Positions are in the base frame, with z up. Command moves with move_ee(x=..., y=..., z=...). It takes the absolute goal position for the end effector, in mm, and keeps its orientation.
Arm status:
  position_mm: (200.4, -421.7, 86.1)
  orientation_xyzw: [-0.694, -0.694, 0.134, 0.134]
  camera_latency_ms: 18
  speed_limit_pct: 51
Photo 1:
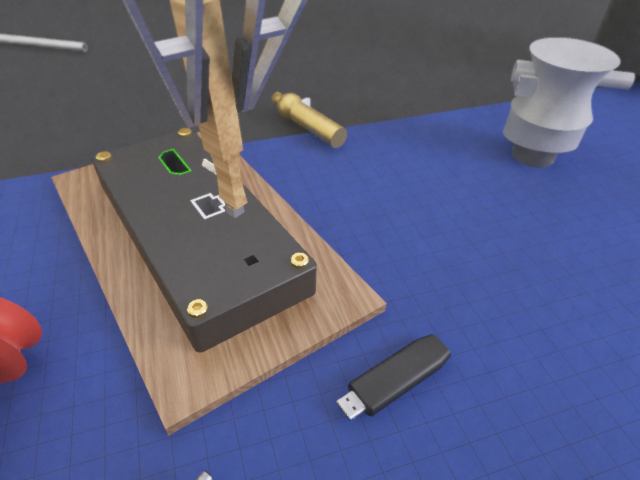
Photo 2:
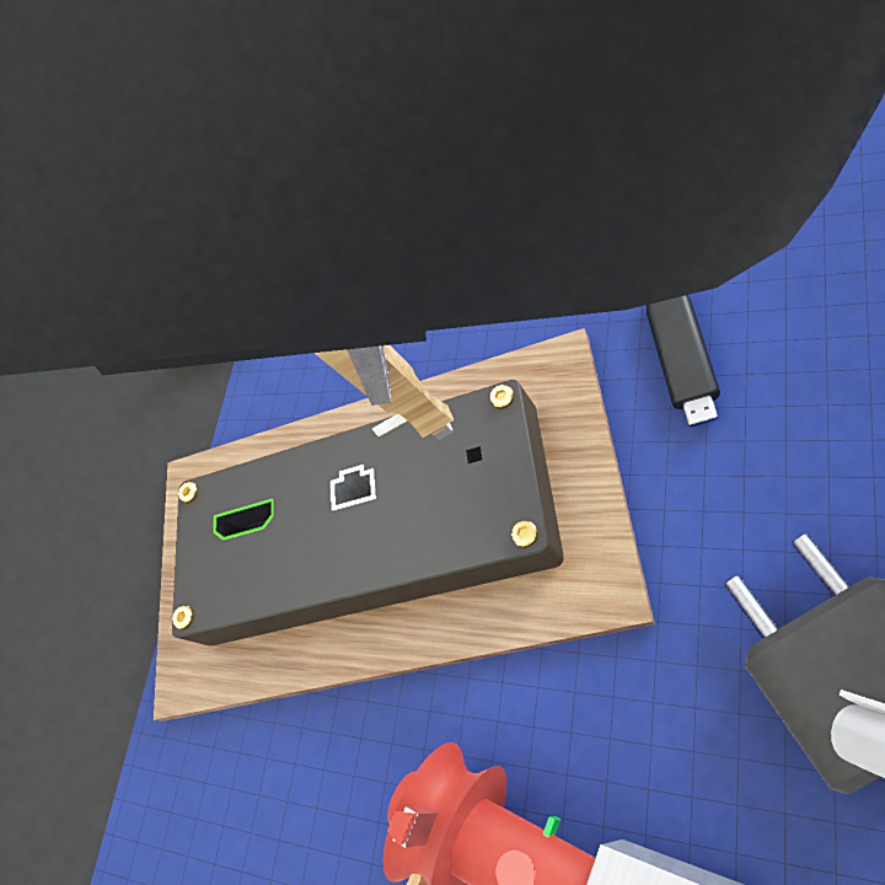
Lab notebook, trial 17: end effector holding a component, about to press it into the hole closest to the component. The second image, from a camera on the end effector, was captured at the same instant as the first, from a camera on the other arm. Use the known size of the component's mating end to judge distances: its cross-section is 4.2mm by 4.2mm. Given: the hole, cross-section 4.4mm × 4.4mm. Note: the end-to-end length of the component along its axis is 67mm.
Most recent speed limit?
51%
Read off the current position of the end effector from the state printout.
(200.4, -421.7, 86.1)
